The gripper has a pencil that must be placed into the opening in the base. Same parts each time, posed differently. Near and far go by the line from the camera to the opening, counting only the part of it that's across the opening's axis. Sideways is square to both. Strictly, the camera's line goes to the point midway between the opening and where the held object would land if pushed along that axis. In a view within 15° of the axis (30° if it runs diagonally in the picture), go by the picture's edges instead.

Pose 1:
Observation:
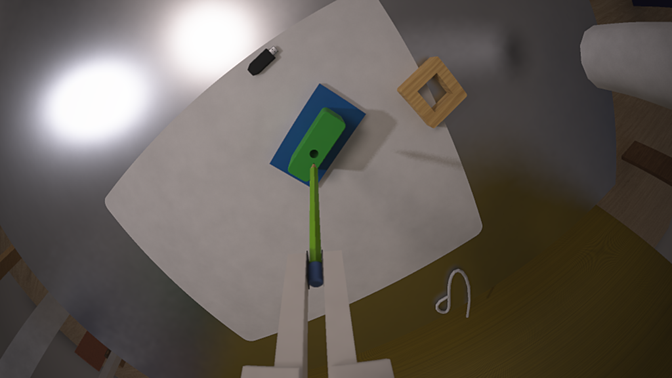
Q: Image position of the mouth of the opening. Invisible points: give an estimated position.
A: (314, 153)
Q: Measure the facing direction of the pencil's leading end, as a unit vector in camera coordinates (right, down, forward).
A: [-0.08, -0.53, 0.84]

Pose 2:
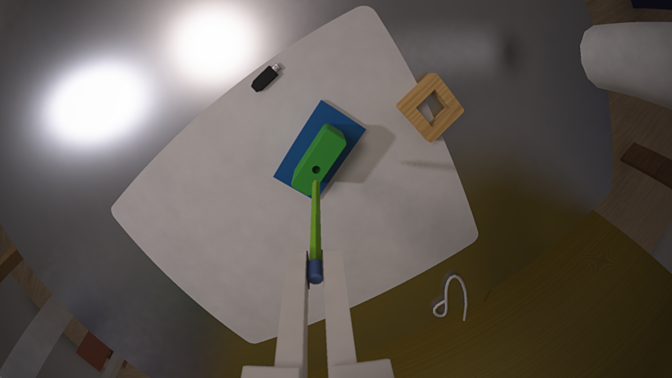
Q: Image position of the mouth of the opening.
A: (316, 169)
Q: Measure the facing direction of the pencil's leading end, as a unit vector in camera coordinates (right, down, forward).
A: [-0.06, -0.41, 0.91]

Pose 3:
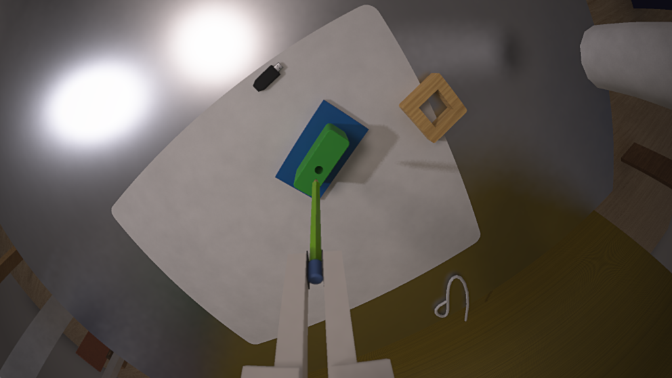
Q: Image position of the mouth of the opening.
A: (318, 170)
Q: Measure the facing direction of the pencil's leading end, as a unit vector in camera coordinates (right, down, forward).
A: [-0.06, -0.41, 0.91]

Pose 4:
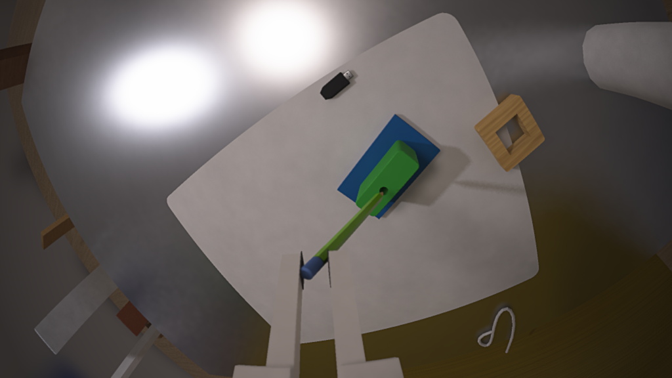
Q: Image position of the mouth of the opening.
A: (383, 191)
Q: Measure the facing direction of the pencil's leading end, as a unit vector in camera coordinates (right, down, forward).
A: [0.44, -0.30, 0.85]

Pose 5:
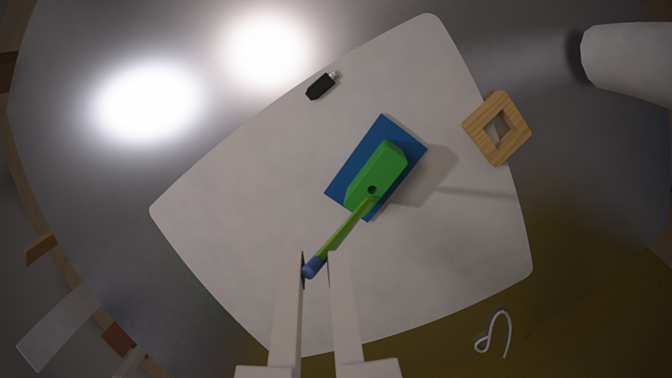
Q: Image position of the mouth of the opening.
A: (372, 190)
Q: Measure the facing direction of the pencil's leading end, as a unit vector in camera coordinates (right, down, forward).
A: [0.36, -0.26, 0.89]

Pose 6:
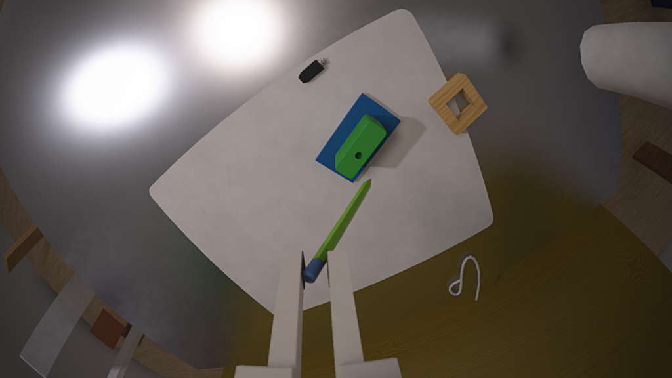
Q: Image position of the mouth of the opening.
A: (358, 155)
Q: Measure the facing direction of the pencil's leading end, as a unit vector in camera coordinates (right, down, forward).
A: [0.35, -0.41, 0.84]

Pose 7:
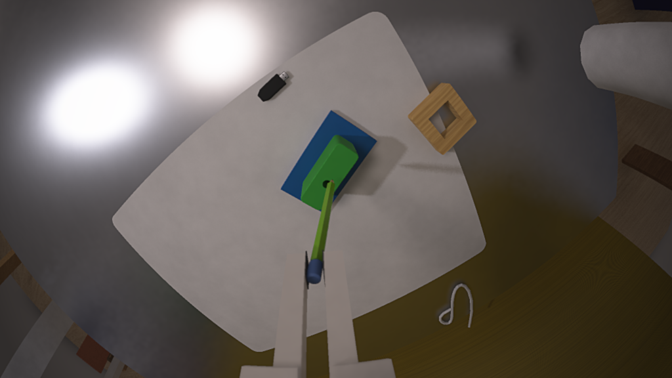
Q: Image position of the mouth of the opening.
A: (326, 184)
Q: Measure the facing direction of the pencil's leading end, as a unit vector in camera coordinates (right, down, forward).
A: [0.06, -0.40, 0.91]

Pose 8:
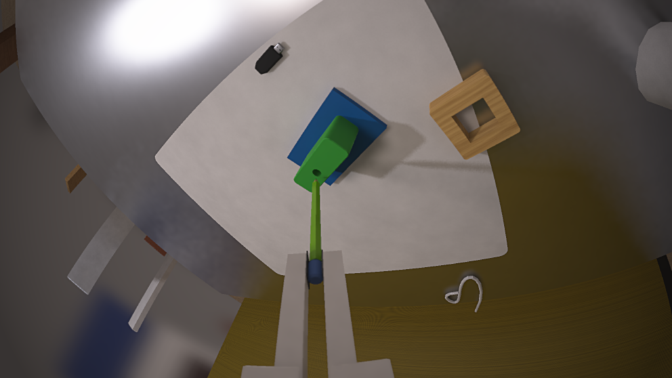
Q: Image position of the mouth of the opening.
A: (316, 172)
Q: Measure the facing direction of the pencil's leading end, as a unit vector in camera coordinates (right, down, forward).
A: [-0.06, -0.41, 0.91]
